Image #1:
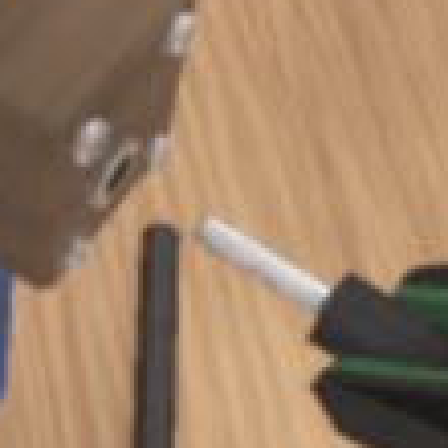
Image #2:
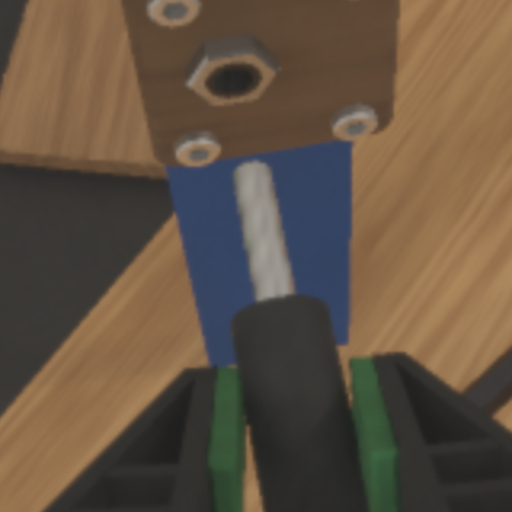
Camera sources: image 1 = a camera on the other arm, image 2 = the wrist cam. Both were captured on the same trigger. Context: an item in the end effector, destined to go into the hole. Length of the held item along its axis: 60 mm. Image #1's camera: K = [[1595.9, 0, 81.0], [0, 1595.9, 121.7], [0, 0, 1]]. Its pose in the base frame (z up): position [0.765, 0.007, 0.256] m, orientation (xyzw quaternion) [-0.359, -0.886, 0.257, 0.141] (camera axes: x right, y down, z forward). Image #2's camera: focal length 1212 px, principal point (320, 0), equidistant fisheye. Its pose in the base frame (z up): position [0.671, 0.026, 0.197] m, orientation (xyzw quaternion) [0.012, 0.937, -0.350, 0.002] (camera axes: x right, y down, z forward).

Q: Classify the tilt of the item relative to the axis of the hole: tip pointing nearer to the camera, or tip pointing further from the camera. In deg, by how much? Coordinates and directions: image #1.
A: 0 degrees
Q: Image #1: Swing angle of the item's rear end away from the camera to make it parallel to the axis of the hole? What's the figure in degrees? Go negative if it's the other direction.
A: 0
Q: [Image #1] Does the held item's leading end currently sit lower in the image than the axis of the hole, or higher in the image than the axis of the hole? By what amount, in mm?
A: 0.0 mm
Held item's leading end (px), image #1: (199, 225)
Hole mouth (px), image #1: (118, 175)
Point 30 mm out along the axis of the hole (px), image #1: (329, 306)
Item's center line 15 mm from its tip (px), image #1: (306, 292)
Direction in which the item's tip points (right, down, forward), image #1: [-0.82, -0.50, 0.28]
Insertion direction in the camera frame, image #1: [-0.82, -0.50, 0.27]
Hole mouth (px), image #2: (233, 80)
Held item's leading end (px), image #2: (250, 168)
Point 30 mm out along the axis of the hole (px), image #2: (280, 320)
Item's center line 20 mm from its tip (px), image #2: (283, 337)
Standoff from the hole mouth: 11.9 mm
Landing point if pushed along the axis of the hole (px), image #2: (233, 80)
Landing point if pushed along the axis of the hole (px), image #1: (118, 175)
